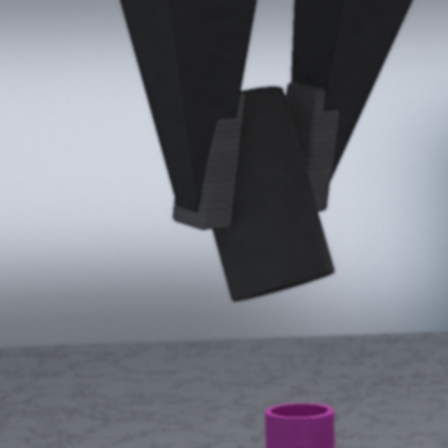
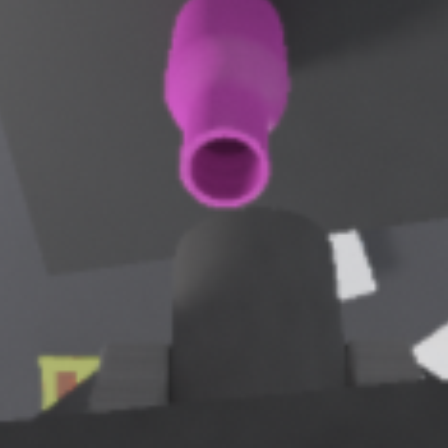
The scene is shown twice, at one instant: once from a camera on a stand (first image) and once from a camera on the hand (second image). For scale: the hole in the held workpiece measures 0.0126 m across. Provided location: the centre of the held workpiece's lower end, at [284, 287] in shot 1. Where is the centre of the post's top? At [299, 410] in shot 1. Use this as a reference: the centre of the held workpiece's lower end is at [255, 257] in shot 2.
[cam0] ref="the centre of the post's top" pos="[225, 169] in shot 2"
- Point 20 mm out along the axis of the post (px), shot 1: [297, 289]
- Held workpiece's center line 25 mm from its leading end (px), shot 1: [242, 139]
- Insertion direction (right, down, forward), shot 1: [0.02, 1.00, 0.07]
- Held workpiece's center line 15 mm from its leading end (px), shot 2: [259, 378]
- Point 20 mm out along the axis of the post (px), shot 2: [223, 254]
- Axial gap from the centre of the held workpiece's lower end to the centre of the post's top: 20.8 mm
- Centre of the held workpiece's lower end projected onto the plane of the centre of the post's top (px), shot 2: [252, 168]
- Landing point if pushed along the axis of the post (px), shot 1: [286, 414]
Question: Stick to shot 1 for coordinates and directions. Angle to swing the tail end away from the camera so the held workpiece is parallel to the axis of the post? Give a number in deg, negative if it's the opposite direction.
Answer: -12
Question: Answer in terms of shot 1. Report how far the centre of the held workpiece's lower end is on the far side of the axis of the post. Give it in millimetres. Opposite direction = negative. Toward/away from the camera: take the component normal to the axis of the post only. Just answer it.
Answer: -2.8
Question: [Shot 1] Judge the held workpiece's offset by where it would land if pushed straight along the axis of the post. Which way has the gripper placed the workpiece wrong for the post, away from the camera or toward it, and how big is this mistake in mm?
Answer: Toward the camera, 2.8 mm.
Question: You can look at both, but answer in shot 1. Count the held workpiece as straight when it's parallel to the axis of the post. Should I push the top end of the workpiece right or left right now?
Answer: Right
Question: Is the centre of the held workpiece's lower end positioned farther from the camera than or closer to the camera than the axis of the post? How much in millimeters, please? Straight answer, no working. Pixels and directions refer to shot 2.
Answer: Closer, 0.2 mm
